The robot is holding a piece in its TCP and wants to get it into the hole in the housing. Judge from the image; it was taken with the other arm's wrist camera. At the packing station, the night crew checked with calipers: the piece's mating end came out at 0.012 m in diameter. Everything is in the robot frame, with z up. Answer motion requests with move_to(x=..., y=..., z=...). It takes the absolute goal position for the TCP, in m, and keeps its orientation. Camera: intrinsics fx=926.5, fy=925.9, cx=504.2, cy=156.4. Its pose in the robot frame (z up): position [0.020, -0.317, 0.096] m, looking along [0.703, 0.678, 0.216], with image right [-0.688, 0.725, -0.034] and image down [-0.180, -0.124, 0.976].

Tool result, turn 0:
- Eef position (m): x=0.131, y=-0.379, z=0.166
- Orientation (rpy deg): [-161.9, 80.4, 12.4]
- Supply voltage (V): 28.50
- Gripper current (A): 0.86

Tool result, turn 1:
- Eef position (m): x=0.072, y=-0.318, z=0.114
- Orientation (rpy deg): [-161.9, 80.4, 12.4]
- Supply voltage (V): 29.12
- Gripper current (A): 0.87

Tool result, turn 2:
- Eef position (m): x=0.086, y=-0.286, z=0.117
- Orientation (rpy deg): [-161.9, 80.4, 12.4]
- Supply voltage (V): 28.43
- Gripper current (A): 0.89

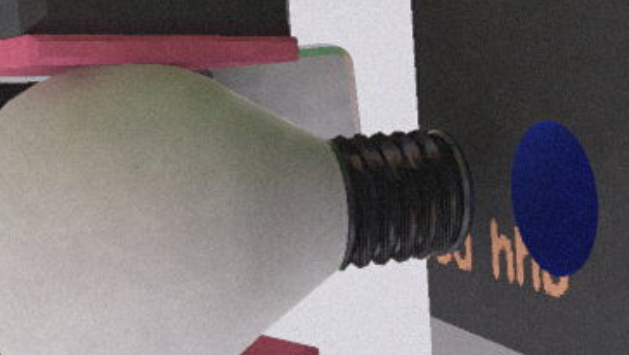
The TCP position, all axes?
x=0.086, y=-0.286, z=0.117
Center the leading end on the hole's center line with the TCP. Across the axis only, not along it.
move_to(x=0.076, y=-0.288, z=0.116)
